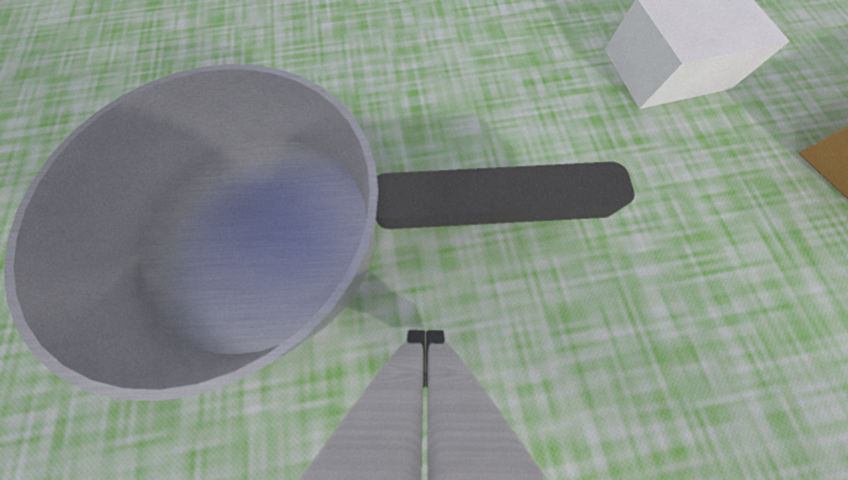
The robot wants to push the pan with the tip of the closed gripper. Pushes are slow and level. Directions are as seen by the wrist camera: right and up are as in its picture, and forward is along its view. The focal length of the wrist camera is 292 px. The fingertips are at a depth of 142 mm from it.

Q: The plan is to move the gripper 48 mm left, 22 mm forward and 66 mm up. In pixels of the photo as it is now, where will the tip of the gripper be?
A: [339, 206]

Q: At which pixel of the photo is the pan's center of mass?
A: [256, 225]

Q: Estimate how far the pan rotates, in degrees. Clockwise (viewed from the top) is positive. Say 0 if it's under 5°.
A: -13

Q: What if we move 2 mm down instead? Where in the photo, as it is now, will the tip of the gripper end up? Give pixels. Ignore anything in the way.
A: [425, 342]

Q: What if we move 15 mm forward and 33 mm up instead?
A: [425, 267]
